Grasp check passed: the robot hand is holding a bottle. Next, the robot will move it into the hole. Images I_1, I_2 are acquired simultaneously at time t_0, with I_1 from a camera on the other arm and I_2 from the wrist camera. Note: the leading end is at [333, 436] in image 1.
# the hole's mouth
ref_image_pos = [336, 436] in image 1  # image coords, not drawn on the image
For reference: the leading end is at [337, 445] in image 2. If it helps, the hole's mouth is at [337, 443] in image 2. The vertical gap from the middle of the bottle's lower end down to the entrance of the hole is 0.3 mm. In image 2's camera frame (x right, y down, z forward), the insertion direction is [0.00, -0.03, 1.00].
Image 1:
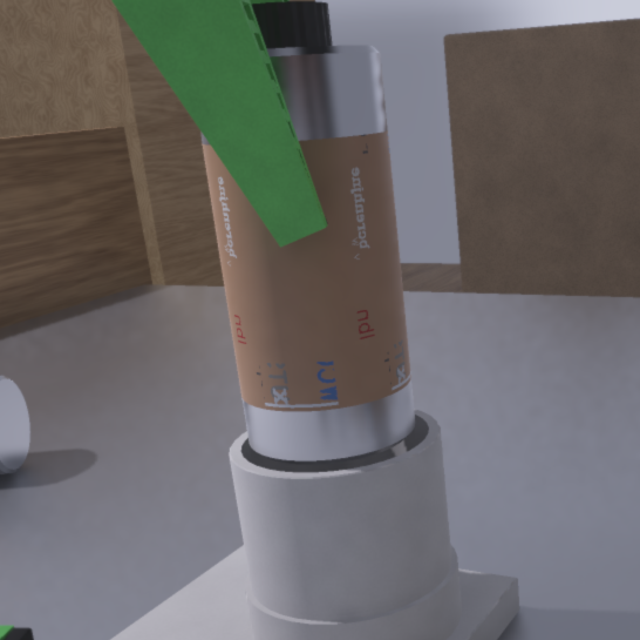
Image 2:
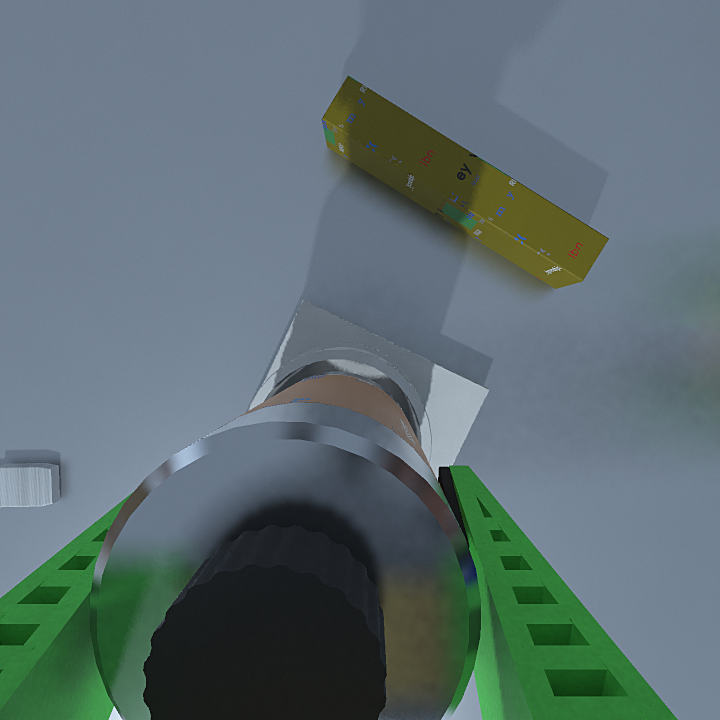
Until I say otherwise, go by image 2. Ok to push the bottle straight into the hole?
Yes. It's lined up and straight, so guide it straight in.
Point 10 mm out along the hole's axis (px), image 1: [332, 407]
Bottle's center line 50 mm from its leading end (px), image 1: [314, 283]
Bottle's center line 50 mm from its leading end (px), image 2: [325, 484]
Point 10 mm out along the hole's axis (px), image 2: [335, 449]
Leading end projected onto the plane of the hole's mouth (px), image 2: [337, 445]
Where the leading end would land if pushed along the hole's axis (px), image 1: [333, 436]
